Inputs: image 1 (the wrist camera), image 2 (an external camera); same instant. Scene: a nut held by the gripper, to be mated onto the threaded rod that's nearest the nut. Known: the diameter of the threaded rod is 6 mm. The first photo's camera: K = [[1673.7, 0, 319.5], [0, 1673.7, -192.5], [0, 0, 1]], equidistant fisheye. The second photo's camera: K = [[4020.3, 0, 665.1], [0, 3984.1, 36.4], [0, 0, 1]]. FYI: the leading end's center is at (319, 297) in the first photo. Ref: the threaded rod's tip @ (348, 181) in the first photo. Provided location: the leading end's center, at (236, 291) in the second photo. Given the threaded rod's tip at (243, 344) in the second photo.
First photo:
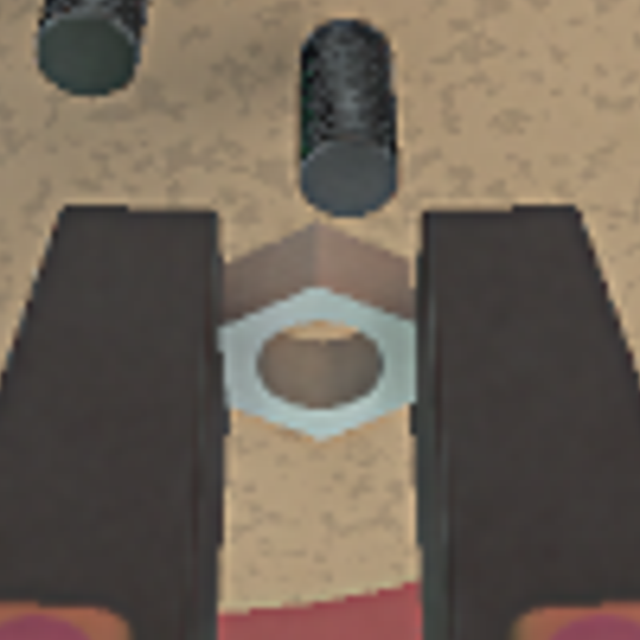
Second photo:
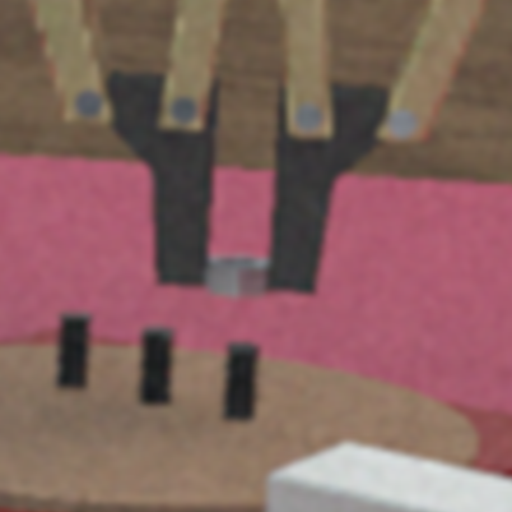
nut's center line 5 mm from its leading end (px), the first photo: (319, 364)
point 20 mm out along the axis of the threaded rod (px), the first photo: (354, 444)
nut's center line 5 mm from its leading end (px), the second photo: (238, 261)
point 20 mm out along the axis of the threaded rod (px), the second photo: (250, 225)
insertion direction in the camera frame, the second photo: [-0.07, 0.99, 0.13]
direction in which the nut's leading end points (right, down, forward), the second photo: [-0.07, 0.99, 0.13]
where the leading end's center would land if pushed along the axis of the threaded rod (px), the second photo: (233, 345)
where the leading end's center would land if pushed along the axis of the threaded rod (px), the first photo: (319, 190)
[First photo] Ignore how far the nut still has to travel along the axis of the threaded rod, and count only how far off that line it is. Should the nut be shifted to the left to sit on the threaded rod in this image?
No
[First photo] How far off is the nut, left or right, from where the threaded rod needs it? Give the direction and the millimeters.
1.6 mm left
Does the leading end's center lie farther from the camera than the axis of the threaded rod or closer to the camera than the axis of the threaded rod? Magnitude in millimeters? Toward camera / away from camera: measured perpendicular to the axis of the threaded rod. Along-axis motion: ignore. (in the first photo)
farther, 0.6 mm
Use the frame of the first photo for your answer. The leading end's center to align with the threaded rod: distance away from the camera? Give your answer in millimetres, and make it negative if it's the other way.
-0.6
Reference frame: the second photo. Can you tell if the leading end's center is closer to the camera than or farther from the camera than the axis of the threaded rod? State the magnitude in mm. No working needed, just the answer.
closer, 0.6 mm
